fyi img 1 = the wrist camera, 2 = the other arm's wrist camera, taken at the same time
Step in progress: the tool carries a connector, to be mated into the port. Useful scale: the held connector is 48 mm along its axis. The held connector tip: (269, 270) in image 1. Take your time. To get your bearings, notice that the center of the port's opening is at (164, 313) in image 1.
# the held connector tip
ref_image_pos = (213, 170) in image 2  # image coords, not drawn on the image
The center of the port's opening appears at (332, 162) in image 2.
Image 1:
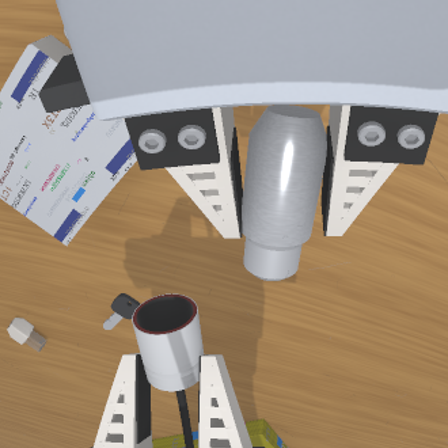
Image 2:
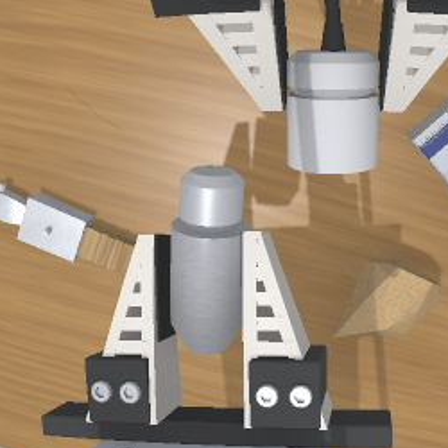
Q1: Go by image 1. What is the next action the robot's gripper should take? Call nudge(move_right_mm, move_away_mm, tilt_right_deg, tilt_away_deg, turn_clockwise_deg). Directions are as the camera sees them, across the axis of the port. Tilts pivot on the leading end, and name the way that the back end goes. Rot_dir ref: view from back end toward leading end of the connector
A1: nudge(-31.1, -8.6, -6, 2, 0)
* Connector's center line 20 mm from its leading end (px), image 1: (278, 209)
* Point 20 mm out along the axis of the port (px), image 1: (153, 251)
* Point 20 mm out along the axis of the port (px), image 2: (331, 249)
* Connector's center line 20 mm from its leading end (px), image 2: (209, 247)
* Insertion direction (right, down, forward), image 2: [0.01, -0.87, -0.48]
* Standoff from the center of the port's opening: 5 mm
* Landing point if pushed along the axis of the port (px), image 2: (211, 149)
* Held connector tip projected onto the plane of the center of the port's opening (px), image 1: (269, 285)
